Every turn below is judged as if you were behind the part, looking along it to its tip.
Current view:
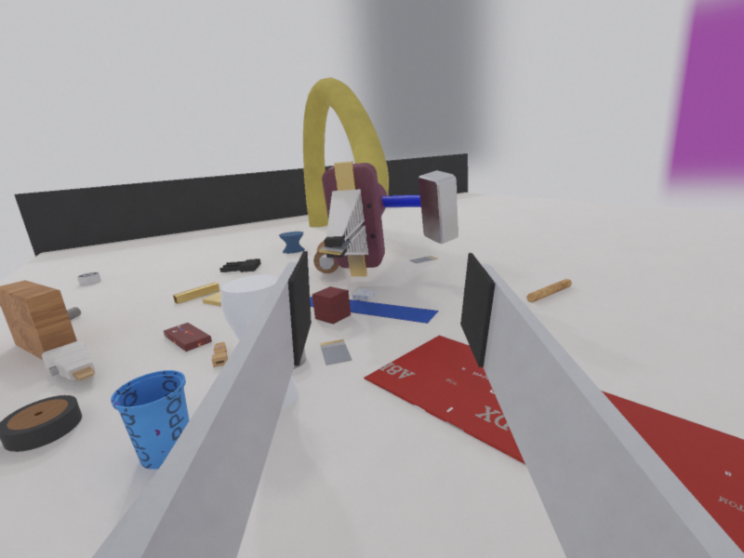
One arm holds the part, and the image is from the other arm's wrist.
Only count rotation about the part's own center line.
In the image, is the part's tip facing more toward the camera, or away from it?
toward

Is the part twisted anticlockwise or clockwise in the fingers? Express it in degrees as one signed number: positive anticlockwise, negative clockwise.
+9
